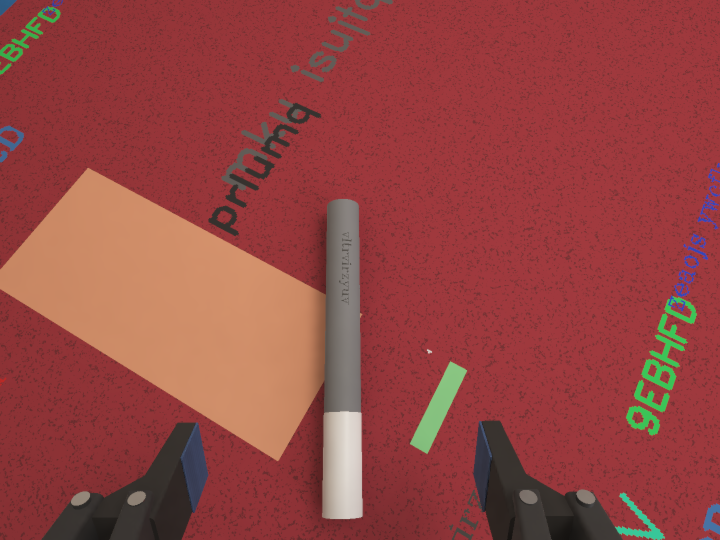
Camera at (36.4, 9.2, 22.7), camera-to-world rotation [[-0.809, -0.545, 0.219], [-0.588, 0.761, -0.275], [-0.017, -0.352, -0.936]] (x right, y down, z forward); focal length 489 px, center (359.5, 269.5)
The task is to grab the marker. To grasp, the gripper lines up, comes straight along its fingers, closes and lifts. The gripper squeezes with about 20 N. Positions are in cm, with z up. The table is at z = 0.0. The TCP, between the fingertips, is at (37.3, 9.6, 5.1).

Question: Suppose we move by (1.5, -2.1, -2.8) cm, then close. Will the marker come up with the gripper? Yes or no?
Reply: No

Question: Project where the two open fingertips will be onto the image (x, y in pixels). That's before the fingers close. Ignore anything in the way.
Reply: (231, 384) and (456, 382)

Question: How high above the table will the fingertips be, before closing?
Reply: 2.4 cm

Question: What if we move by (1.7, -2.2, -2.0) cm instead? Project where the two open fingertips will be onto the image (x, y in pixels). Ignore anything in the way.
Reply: (225, 375) and (457, 373)

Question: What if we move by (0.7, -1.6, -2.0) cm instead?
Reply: (234, 403) and (471, 401)
